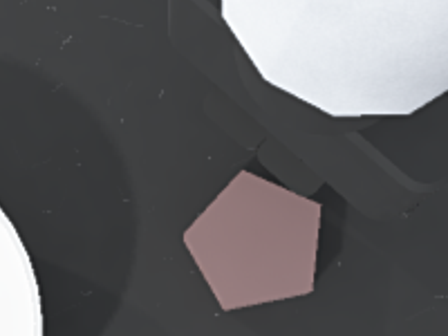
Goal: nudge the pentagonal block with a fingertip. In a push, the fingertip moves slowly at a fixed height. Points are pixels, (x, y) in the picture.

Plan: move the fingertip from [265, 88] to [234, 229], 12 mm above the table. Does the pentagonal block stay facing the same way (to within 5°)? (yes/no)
no
